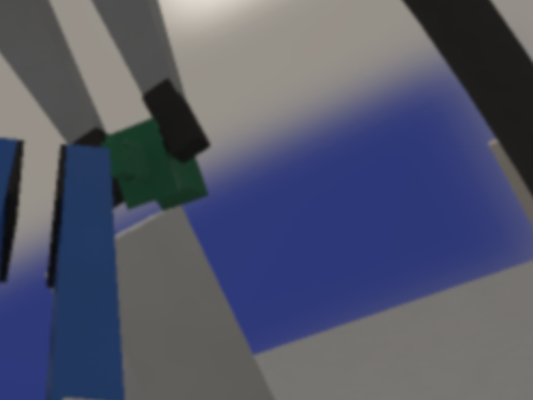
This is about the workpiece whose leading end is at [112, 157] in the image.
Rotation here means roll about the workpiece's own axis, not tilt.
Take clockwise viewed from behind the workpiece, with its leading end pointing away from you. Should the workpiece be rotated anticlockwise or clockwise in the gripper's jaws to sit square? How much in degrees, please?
clockwise, 13°

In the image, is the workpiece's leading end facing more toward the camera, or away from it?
toward
